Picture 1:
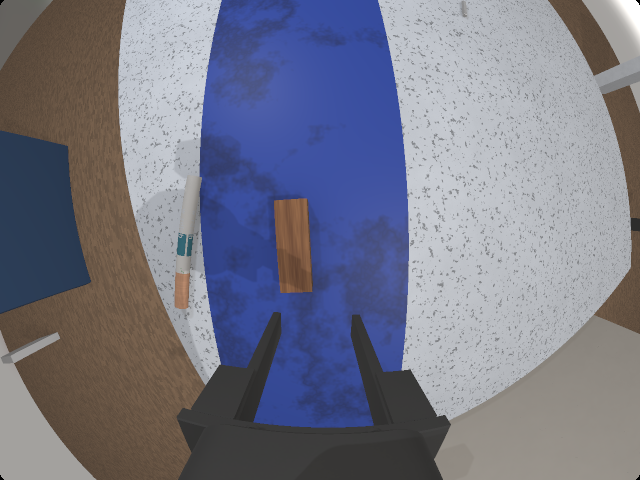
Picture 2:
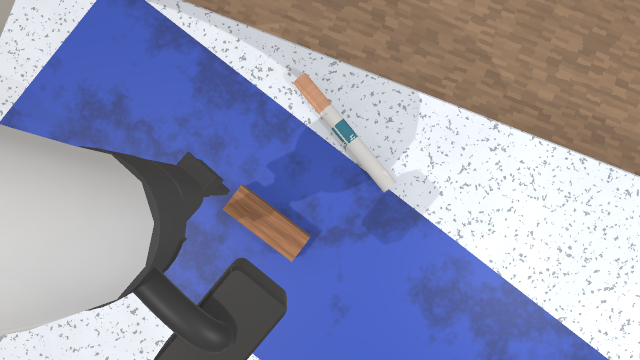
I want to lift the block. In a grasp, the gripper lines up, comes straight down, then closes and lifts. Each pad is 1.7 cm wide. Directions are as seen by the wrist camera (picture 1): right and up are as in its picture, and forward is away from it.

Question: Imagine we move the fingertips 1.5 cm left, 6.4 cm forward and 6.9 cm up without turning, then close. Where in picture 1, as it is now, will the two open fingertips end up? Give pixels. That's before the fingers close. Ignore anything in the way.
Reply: (275, 227) and (327, 228)

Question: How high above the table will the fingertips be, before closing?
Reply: 1.2 cm

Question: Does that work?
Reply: Yes.
